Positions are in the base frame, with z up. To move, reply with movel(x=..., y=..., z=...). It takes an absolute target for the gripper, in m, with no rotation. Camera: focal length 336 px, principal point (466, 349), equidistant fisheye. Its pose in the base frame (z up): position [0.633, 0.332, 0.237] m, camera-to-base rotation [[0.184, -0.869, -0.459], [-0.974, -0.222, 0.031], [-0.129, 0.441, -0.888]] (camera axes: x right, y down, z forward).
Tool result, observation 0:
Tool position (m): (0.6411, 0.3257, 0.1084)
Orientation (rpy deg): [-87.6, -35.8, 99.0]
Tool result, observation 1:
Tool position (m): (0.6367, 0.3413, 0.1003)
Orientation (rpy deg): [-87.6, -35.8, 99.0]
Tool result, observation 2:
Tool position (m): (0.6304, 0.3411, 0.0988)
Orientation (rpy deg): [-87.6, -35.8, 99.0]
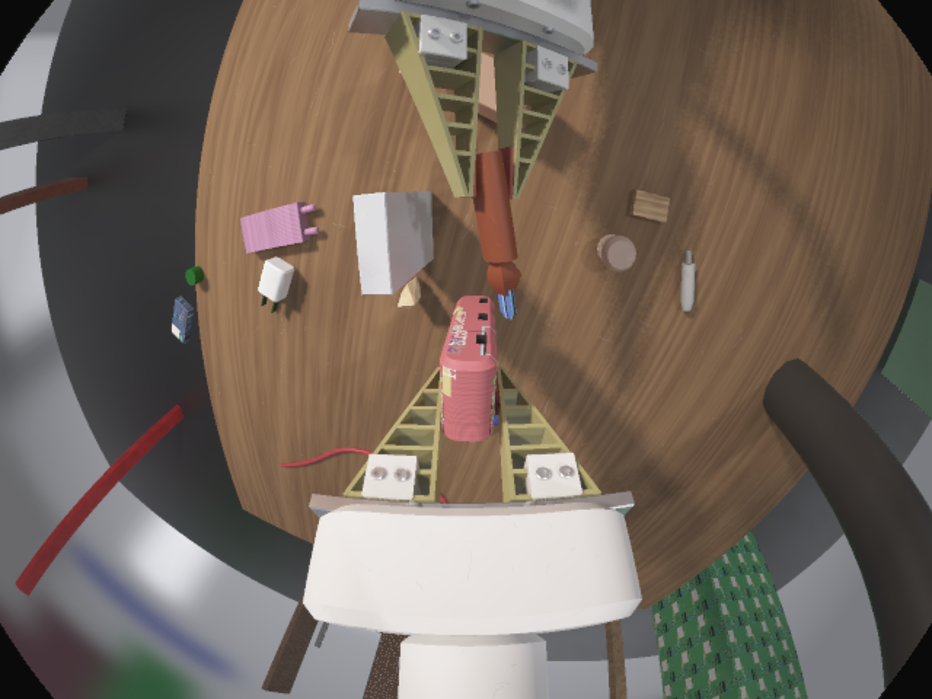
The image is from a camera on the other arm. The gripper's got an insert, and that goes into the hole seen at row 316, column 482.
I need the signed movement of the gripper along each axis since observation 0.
(-0.0107, 0.0154, -0.0096)

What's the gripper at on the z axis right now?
0.0988
